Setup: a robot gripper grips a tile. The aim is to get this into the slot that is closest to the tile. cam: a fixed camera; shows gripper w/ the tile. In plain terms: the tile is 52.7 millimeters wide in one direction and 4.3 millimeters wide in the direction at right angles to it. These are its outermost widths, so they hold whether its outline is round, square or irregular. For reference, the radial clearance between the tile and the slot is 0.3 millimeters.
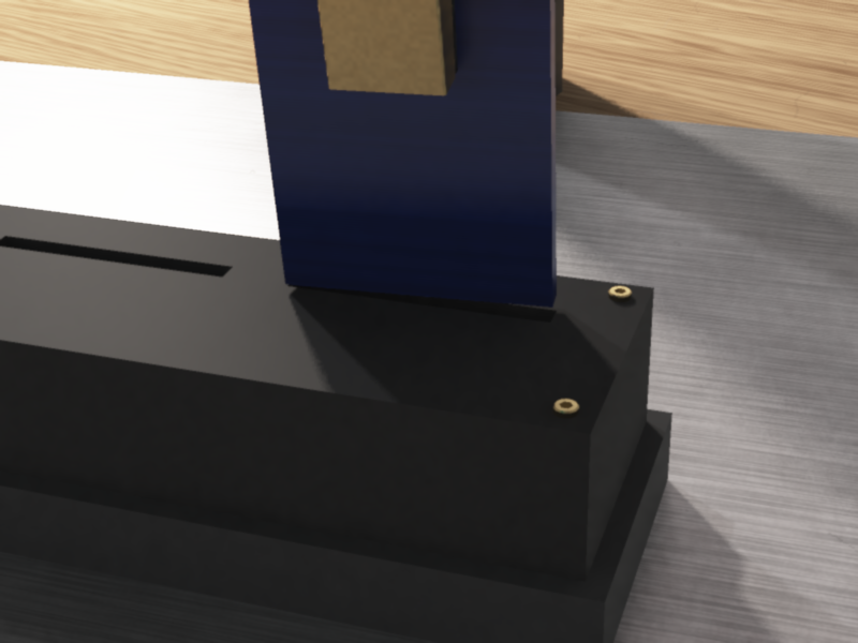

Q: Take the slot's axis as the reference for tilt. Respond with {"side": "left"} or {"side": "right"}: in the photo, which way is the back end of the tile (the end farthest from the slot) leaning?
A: {"side": "left"}

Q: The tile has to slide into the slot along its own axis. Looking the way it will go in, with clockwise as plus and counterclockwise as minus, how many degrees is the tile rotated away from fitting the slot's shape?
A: -5°

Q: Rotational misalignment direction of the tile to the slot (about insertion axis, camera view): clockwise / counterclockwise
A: counterclockwise

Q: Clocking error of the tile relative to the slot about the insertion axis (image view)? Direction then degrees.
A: CCW 5 deg

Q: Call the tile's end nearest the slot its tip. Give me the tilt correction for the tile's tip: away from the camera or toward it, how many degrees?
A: Toward the camera, 6°

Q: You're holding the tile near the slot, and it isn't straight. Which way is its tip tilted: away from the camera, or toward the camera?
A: away

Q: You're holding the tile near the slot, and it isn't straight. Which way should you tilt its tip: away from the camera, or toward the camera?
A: toward
